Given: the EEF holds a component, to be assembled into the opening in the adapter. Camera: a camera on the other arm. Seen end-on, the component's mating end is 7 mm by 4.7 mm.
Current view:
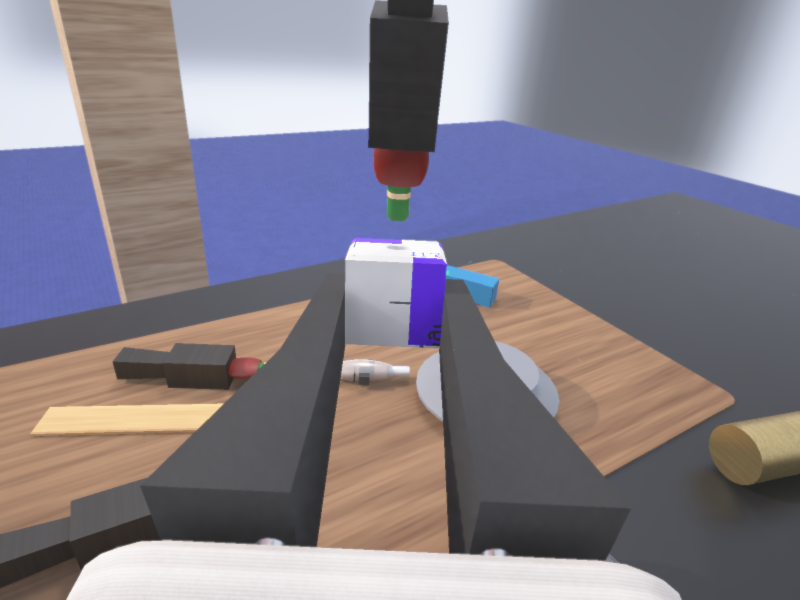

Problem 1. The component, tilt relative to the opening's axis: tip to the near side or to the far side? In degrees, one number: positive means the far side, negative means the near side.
22

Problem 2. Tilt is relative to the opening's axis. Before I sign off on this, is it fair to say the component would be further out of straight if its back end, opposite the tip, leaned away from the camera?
No

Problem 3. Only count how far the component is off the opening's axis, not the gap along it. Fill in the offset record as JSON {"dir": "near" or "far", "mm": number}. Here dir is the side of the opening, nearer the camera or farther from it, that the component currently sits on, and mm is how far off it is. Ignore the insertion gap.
{"dir": "far", "mm": 8.0}

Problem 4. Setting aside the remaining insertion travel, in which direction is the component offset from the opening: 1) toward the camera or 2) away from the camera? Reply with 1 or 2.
2

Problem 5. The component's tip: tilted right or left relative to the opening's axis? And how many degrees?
1 degree left

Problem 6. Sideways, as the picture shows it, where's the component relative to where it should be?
Too far left
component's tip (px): (397,217)
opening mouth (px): (399,247)
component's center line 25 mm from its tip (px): (402,142)
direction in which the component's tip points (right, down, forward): [-0.05, 0.73, 0.68]
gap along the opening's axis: 7.5 mm
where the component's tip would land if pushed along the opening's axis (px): (396,240)
